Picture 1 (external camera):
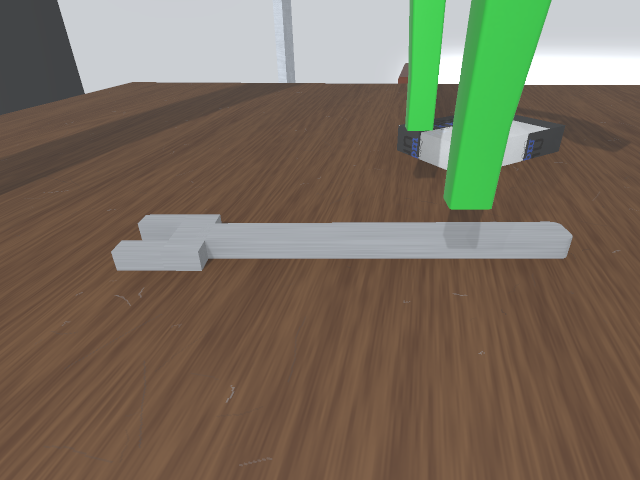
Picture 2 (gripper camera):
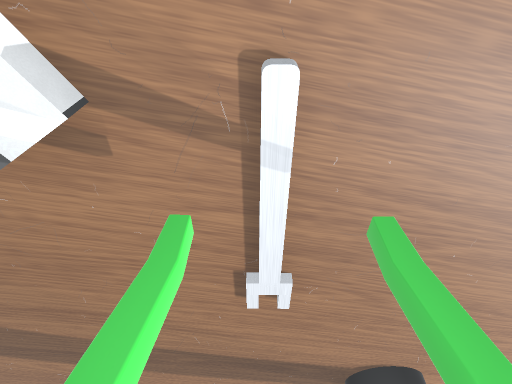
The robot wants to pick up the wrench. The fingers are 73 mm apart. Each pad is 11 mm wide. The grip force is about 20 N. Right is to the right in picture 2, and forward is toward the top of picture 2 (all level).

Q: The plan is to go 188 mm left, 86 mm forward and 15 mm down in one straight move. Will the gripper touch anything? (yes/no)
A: no
